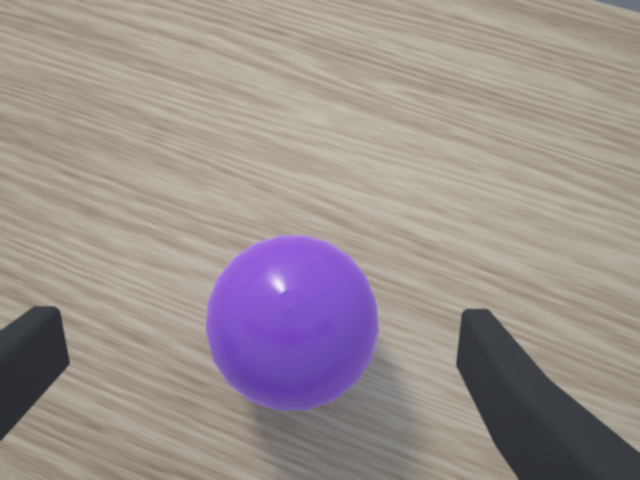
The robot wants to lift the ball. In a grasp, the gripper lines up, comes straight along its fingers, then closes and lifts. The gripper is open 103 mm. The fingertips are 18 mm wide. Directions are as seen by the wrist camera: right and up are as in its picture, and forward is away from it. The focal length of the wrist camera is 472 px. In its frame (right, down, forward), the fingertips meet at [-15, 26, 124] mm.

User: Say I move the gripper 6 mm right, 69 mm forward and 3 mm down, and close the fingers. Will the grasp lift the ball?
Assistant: Yes
